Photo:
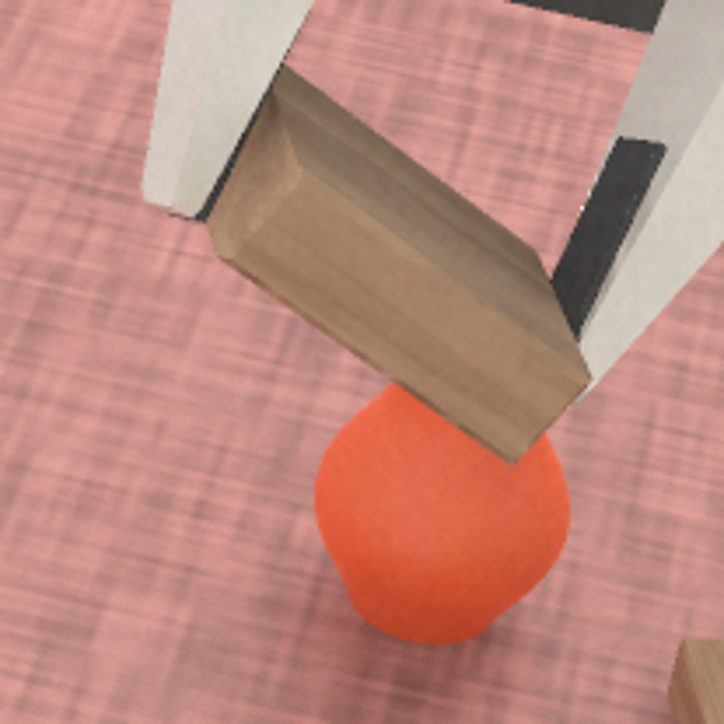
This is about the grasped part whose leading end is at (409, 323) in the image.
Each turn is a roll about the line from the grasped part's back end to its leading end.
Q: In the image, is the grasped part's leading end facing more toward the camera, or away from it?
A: toward

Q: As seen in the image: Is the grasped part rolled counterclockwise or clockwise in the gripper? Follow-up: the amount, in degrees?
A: clockwise, 8.1°

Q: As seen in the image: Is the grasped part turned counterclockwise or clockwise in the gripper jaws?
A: clockwise

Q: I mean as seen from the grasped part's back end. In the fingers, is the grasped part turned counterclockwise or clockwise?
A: counterclockwise
